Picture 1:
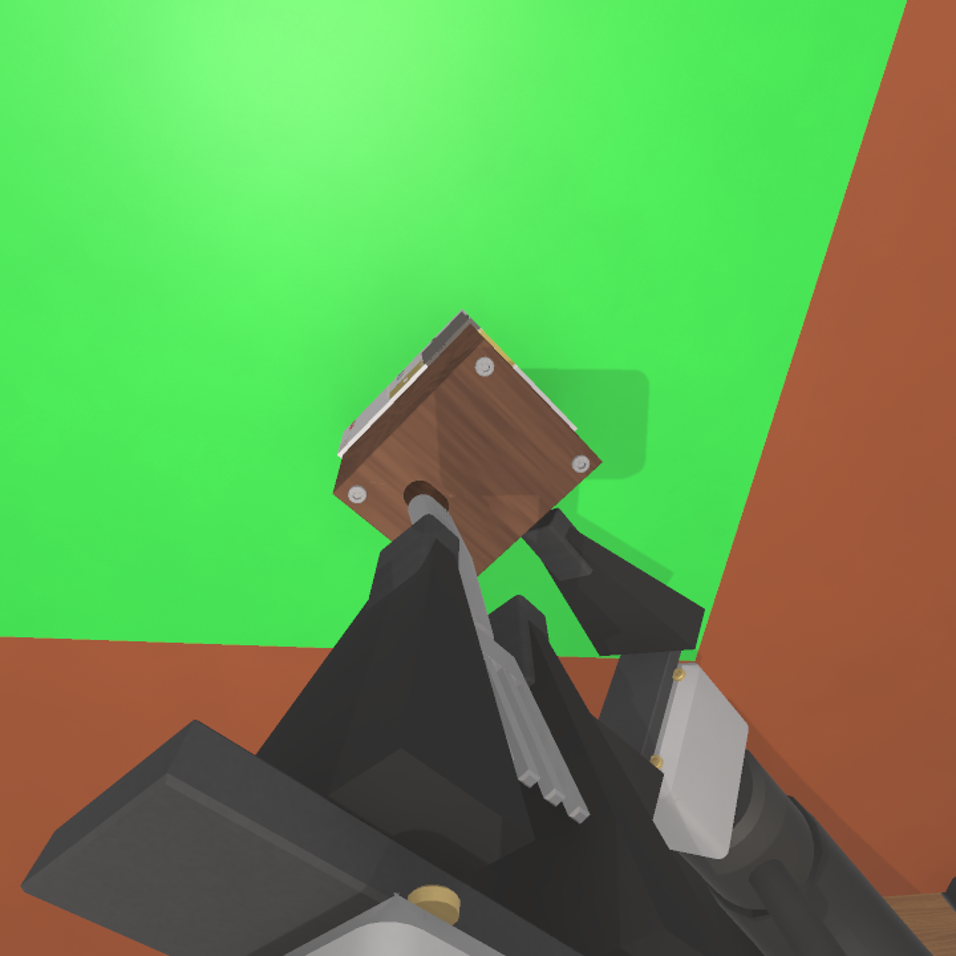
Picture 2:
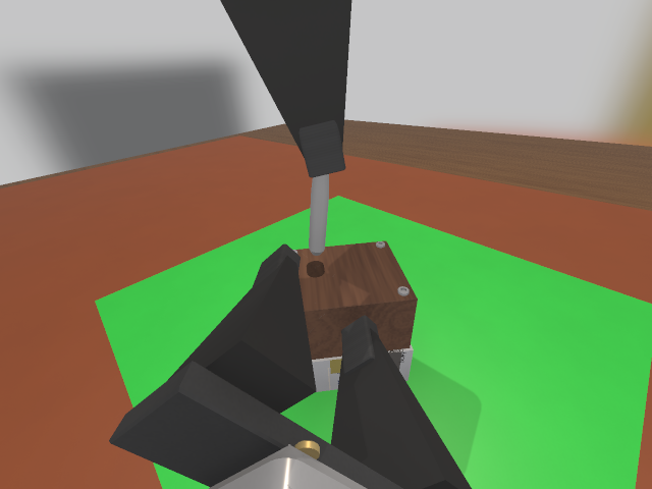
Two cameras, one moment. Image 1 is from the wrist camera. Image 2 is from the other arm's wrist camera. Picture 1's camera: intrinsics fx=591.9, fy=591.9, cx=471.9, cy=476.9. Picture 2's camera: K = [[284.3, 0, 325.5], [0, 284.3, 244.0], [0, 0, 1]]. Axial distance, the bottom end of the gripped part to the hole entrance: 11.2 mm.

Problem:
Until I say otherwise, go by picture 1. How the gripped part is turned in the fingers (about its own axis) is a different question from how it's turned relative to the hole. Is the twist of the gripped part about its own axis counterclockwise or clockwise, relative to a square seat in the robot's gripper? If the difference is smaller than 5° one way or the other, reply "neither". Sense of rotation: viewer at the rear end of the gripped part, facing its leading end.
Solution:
neither

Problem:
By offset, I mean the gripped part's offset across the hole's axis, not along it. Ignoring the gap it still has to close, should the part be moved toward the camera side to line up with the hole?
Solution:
No

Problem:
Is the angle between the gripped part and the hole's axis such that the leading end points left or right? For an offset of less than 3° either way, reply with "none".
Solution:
Left

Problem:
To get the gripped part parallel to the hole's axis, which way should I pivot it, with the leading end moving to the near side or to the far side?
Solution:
Near side
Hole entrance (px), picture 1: [426, 501]
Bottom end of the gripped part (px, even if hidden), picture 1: [427, 510]
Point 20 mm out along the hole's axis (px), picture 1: [429, 528]
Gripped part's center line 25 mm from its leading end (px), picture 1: [441, 542]
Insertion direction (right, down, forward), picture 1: [-0.11, -0.37, 0.92]
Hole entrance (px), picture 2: [315, 268]
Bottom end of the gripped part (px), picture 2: [316, 251]
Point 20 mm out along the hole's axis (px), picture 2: [312, 239]
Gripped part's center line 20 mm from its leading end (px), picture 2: [318, 219]
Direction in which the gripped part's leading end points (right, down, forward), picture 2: [-0.07, 0.84, 0.53]
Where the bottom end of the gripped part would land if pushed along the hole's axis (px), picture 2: [317, 267]
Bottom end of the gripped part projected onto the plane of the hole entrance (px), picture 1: [426, 495]
